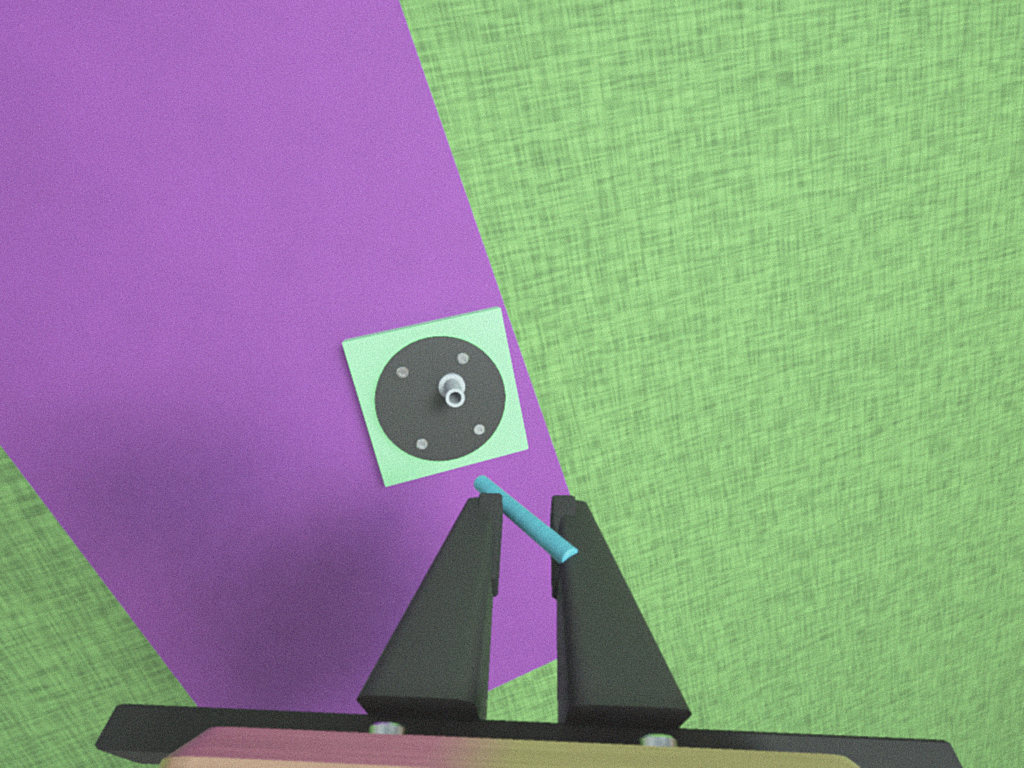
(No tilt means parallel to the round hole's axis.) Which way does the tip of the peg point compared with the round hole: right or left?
Left
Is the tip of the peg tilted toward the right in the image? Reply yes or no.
no
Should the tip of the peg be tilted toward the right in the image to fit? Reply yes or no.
yes
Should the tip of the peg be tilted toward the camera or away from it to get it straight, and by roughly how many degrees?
Away from the camera, 5°
